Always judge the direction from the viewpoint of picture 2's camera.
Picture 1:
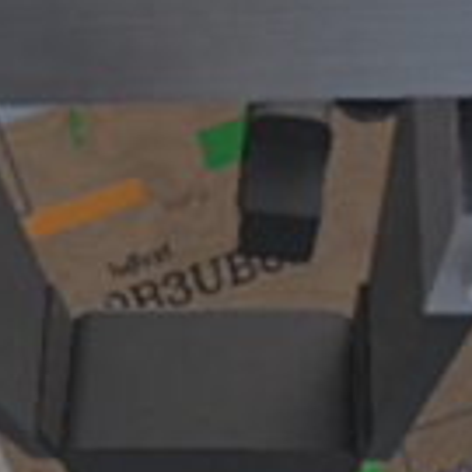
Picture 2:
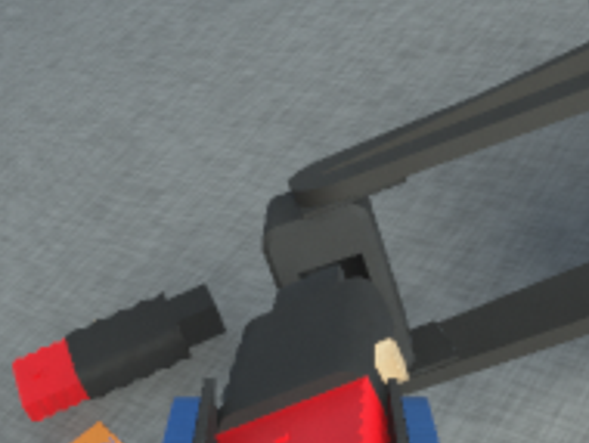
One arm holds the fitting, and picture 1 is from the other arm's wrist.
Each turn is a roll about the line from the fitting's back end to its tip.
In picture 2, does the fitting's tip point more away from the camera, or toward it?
away
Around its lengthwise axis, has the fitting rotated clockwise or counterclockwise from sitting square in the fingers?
counterclockwise
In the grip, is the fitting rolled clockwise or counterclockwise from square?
counterclockwise
